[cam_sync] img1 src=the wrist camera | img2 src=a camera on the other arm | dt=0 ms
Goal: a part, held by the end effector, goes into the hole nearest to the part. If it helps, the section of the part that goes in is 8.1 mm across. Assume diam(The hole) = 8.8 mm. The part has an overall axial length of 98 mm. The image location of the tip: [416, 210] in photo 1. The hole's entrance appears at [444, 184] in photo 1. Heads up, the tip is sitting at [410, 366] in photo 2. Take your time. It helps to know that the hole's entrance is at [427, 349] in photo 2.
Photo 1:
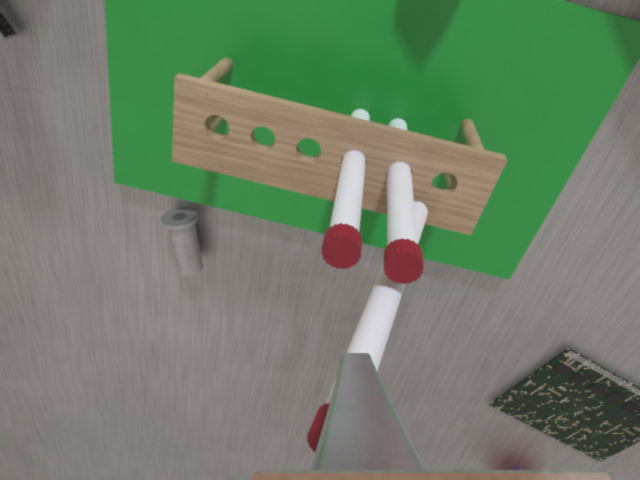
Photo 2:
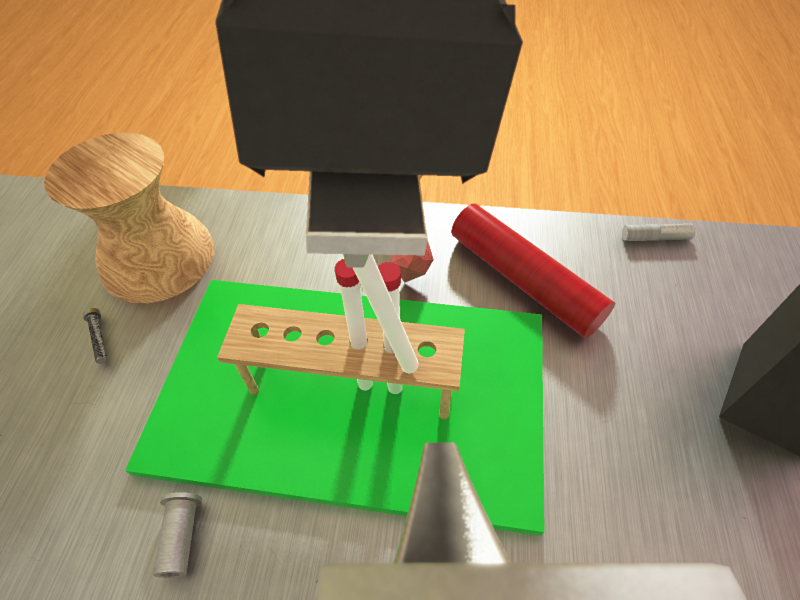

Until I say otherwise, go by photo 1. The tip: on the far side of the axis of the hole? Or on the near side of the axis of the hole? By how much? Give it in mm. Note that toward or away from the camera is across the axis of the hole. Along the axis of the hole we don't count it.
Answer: 7.4 mm to the far side
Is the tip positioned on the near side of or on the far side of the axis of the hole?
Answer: far side
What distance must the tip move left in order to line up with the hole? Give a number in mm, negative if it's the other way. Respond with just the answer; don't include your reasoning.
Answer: -10.8
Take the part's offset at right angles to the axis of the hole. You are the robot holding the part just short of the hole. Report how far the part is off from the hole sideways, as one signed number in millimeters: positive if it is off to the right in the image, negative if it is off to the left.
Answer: -10.8 mm
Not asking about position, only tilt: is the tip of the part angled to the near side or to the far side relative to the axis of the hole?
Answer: far side
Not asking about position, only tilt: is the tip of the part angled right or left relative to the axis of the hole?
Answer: right
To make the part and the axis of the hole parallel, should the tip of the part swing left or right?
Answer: left
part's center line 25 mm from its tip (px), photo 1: [403, 246]
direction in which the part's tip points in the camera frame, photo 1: [0.33, -0.51, 0.79]
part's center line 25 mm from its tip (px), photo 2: [397, 336]
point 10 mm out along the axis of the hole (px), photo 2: [427, 337]
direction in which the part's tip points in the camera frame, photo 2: [0.24, 0.59, 0.77]
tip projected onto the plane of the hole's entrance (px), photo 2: [410, 368]
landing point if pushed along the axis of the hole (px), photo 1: [416, 206]
